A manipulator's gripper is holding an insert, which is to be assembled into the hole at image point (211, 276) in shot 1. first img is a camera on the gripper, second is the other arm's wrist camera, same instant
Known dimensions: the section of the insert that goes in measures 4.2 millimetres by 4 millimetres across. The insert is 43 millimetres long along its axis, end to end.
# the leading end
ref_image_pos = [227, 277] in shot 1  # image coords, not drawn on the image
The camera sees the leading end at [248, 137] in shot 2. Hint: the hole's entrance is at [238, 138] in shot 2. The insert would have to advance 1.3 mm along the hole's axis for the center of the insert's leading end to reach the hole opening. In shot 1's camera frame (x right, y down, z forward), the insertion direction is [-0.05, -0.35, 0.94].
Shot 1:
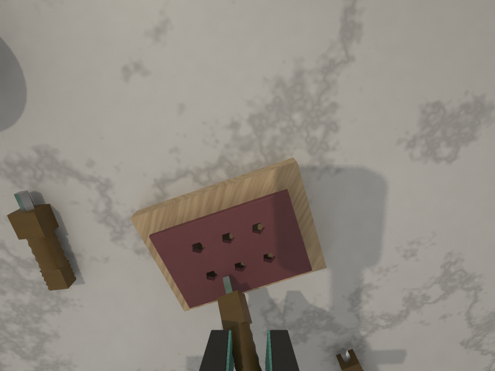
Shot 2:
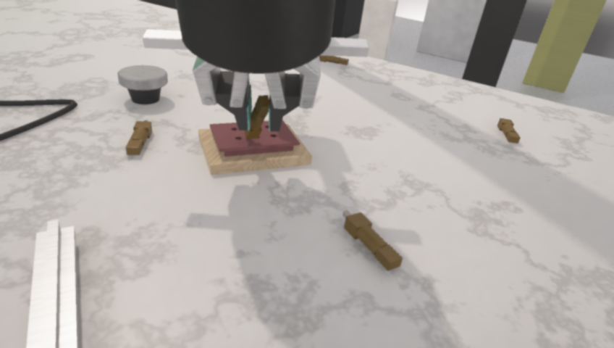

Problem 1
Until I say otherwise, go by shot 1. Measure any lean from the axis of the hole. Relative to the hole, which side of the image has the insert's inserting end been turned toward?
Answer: Left
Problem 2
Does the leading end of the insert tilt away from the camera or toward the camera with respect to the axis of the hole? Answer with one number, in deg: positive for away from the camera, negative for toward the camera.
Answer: -32
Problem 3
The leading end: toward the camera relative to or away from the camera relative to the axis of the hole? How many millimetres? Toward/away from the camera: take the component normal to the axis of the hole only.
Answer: toward, 1 mm
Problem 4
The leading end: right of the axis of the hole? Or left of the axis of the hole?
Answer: right
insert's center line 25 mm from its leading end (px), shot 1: [244, 351]
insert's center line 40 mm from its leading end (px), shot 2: [263, 104]
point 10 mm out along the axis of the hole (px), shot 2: [239, 124]
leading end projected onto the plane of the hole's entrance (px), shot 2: [248, 138]
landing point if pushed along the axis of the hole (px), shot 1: [227, 275]
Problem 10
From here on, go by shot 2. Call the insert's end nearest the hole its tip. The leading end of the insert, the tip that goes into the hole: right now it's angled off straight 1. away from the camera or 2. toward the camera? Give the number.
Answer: 1
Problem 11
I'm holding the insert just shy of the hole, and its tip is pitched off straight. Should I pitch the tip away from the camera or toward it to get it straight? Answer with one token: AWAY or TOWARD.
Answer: TOWARD
